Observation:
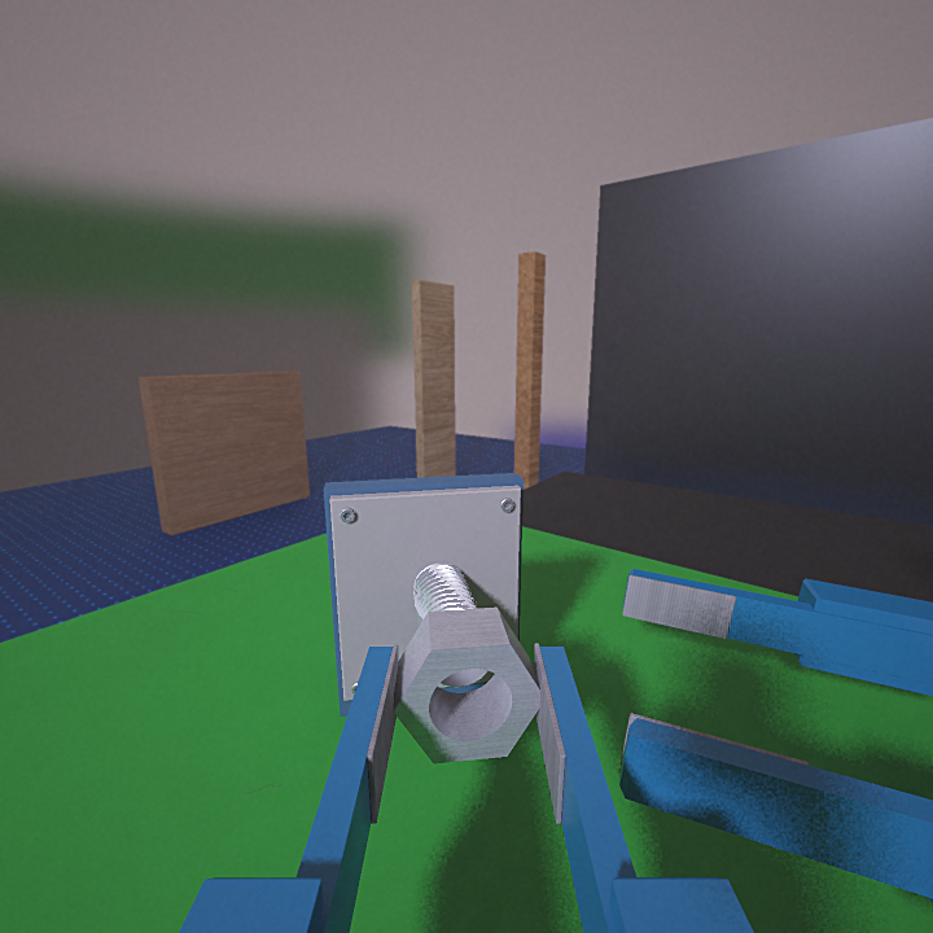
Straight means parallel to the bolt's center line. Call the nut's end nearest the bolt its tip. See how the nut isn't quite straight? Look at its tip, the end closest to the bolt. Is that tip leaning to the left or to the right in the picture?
Right
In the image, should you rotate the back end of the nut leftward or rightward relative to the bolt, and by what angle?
Rightward, 4°
